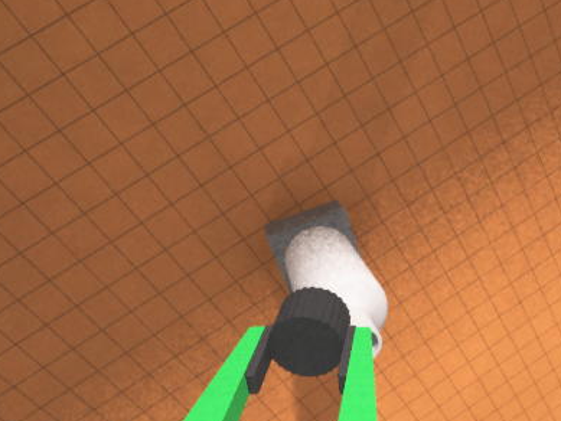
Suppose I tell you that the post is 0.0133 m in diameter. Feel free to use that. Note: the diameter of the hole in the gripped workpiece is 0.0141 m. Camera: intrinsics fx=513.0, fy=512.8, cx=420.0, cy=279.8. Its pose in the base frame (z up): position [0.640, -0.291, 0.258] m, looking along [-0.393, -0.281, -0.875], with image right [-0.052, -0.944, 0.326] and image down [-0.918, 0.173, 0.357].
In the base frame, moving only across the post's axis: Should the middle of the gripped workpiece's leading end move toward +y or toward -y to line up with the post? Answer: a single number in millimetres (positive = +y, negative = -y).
-13
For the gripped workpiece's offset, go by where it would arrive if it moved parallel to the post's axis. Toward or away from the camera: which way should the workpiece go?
Away from the camera
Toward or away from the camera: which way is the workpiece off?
Toward the camera
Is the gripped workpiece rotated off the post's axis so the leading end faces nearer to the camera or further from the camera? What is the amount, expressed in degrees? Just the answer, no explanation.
3° nearer
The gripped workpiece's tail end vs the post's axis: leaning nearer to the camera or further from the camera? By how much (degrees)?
3° further
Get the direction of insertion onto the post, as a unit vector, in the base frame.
[0.00, 0.00, -1.00]
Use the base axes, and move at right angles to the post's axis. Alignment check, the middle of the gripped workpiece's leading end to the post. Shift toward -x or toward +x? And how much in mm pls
15 mm -x
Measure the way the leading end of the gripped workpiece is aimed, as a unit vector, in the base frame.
[0.13, -0.33, -0.93]
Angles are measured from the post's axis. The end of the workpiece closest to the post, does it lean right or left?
It leans right.
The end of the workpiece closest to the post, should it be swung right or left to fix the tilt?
It should be swung left.
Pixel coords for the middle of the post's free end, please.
(361, 345)
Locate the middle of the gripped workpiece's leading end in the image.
(315, 316)
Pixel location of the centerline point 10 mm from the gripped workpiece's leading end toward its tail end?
(309, 337)
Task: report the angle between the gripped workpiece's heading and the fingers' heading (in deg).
0
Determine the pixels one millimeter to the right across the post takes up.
3.2
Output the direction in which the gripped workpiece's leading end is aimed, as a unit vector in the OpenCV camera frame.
[0.00, -0.51, 0.86]
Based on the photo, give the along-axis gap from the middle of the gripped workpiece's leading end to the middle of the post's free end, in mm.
5
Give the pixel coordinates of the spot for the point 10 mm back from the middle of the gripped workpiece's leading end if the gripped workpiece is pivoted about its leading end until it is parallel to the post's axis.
(321, 332)
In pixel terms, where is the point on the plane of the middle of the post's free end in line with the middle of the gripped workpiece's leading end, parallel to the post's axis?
(313, 309)
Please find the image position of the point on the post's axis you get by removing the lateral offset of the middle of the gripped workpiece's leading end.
(365, 353)
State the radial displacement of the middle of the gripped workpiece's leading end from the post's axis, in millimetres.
20
